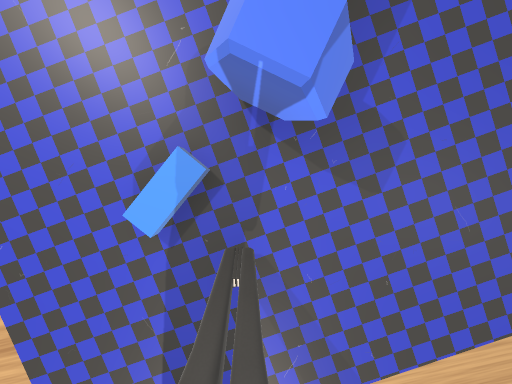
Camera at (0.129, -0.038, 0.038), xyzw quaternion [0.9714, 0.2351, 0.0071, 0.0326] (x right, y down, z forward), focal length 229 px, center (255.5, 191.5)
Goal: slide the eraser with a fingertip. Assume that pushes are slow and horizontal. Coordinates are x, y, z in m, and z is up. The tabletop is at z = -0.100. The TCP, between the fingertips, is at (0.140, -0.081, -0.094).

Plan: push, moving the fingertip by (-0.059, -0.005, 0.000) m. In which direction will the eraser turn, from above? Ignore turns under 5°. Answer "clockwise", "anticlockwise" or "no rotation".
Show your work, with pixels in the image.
The push goes from (239, 250) to (145, 212).
In the image, it goes mostly left.
The center of mass is at (167, 191).
The push's line passes below the center of mass.
Pushing left, below the center of mass, turns it clockwise.
Answer: clockwise
